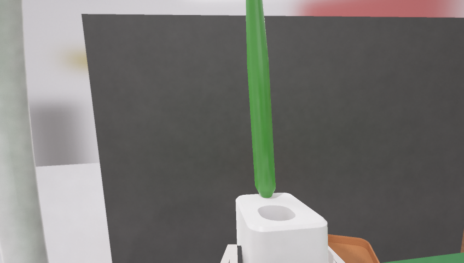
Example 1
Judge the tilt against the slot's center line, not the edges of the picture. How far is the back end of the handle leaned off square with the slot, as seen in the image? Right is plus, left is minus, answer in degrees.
-2°
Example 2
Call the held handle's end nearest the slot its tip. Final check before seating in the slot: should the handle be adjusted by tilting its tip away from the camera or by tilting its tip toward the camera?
It should be adjusted by tilting its tip 7° toward the camera.
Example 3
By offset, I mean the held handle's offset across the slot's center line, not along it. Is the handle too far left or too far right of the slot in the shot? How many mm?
Left, 4 mm
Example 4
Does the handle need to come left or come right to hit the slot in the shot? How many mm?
Right, 4 mm
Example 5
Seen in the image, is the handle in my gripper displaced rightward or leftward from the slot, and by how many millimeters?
Leftward, 4 mm
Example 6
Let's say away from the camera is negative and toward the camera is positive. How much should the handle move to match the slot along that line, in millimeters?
+21 mm
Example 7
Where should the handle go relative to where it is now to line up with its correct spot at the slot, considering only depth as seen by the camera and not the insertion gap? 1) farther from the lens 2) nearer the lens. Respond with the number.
2
